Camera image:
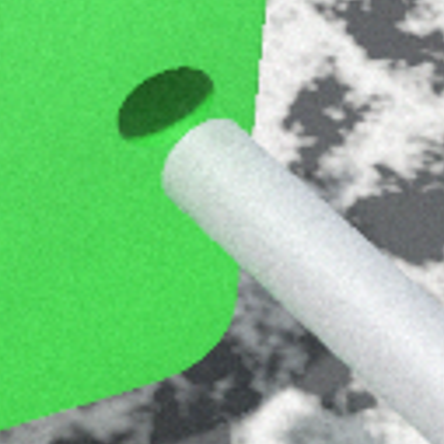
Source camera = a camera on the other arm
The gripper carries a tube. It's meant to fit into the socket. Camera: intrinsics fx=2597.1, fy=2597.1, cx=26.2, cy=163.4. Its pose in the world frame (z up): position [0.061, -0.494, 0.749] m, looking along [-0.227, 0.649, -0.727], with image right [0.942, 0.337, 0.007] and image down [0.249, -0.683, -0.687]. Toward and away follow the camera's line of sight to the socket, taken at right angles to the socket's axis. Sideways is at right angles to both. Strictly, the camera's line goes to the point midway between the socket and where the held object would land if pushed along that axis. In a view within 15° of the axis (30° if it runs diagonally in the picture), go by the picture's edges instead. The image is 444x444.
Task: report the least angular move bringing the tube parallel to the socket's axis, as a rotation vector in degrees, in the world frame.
[4, 4, -12]

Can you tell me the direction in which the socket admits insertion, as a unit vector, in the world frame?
[-0.66, 0.75, 0.00]

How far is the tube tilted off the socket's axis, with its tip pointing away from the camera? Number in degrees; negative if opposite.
0

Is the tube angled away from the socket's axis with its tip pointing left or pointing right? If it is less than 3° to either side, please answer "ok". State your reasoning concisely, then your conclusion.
Tip at (202, 160)
30 mm back along its center line: (346, 292)
If it were straight, that would be at (302, 324)
The difference has a component of 54.4 px right
At about 8.12 px/mm, that's 54.4 / 8.12 = 6.7 mm
Its rear end leans asin(6.7 / 30) = 13° that way, so its tip points left
Answer: left

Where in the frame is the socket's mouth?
(165, 107)

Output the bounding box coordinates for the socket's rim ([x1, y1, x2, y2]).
[116, 66, 214, 147]

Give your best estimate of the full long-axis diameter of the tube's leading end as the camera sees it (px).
100 px

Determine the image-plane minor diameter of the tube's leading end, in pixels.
60 px

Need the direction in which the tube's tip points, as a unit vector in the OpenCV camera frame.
[-0.55, -0.54, 0.64]

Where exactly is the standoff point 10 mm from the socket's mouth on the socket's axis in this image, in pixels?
(196, 157)

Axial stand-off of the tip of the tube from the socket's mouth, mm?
11.7 mm

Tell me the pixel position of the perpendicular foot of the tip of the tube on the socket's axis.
(201, 166)

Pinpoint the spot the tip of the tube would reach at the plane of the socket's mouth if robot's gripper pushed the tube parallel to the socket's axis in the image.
(166, 101)
